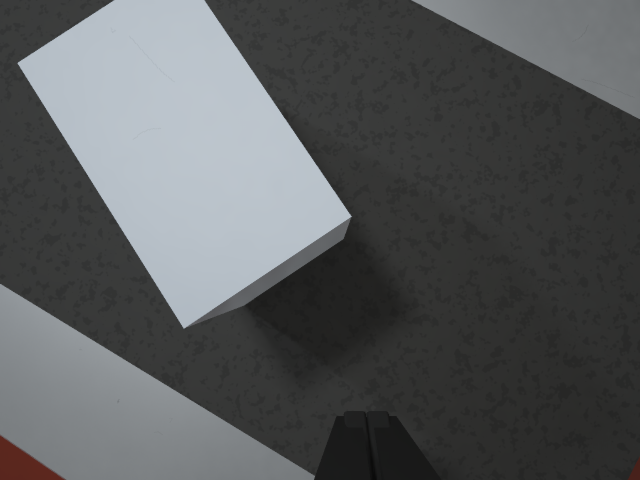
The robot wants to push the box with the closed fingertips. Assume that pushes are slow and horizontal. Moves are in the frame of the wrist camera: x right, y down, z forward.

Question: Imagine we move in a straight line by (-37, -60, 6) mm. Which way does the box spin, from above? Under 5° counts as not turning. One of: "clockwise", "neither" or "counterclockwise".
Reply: neither

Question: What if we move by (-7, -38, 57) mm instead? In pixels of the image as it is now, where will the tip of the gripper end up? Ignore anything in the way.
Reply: (336, 281)

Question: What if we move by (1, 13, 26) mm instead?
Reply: (359, 428)

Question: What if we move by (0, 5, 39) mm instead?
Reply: (356, 394)

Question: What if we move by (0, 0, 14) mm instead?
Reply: (361, 405)

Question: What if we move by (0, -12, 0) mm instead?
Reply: (365, 383)

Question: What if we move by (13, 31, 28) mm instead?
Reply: (393, 473)

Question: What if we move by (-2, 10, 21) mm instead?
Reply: (354, 426)
